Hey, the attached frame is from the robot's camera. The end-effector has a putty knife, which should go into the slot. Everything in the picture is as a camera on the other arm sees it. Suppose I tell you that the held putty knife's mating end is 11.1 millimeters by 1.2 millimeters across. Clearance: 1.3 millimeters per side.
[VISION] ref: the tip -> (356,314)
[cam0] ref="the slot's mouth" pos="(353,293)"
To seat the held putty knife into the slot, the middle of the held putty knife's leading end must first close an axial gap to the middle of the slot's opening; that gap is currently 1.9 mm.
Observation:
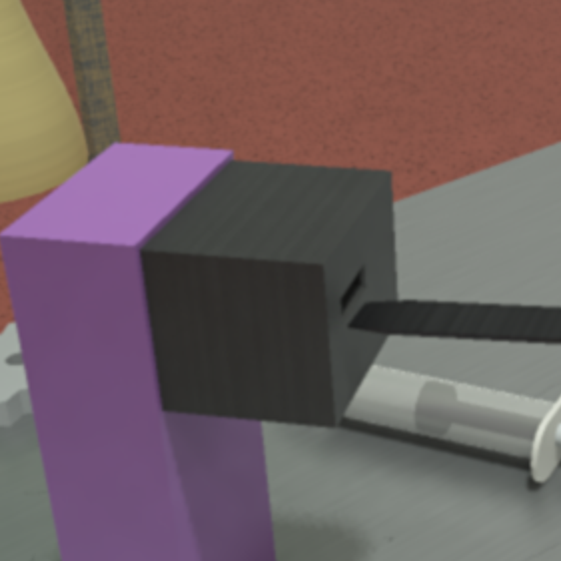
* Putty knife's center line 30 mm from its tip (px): (517,323)
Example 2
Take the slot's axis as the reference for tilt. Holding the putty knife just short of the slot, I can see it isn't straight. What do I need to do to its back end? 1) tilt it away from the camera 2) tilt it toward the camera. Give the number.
1
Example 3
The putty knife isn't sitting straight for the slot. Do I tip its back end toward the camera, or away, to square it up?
Away
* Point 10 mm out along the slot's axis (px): (406,297)
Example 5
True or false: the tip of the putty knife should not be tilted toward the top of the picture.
False
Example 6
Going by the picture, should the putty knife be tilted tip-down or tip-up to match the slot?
tip-up
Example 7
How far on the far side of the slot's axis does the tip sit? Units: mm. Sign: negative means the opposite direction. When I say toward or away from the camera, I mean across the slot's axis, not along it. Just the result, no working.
-3
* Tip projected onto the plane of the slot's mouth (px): (346,313)
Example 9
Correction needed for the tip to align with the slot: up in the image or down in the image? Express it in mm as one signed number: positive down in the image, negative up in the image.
-4
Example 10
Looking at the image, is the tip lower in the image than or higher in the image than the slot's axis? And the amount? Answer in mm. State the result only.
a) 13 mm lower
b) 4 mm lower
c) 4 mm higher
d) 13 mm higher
b
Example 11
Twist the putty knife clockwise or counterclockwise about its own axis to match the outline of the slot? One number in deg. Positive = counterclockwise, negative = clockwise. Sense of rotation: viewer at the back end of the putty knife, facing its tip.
-2
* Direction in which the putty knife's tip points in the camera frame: [-0.96, -0.05, 0.28]
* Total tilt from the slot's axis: 7 degrees
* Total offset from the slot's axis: 5 mm
